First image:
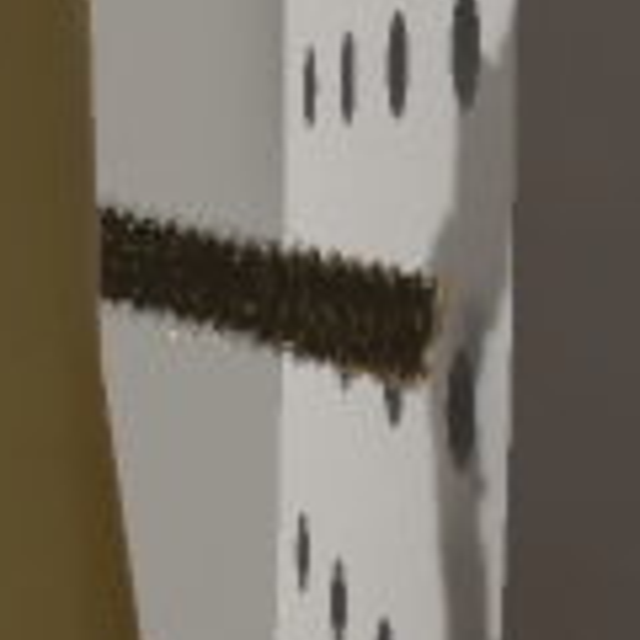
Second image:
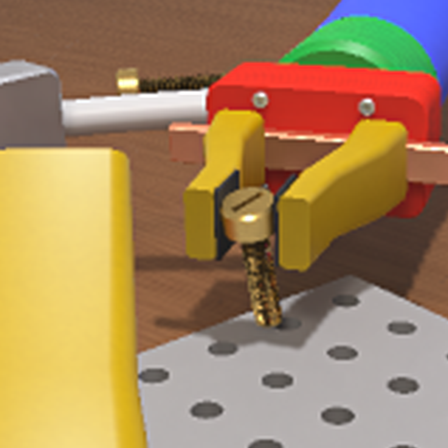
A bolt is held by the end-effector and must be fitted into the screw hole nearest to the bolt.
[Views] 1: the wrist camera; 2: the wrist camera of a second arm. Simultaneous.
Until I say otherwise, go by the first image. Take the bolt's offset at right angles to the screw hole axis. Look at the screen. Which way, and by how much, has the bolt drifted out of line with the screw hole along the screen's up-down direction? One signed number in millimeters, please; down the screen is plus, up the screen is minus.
-4.8 mm
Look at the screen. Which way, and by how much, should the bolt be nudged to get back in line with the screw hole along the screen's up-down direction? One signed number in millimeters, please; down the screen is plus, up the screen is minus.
+4.8 mm
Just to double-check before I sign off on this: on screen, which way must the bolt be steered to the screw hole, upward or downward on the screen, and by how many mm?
Downward, 4.8 mm
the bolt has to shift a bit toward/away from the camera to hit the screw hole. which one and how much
away, 2.4 mm
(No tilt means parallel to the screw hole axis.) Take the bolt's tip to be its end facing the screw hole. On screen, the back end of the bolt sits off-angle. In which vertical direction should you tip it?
Down
